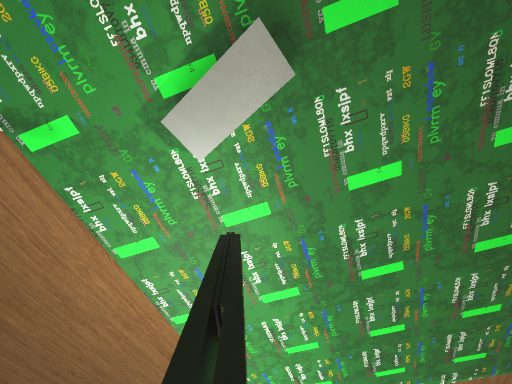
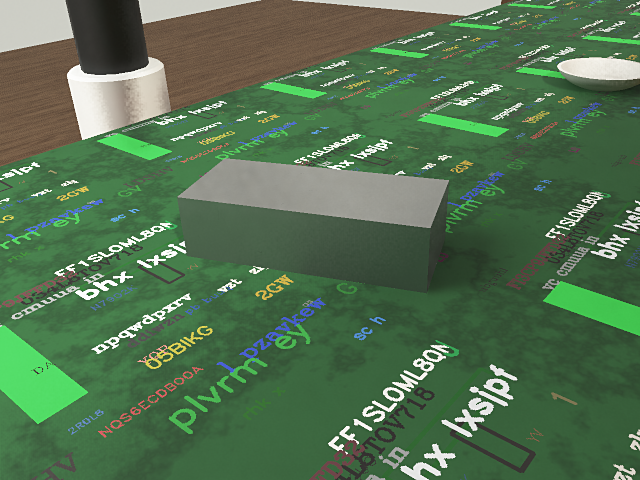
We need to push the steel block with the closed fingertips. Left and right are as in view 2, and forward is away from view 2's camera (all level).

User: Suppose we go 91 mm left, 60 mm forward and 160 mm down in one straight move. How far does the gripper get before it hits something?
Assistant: All the way
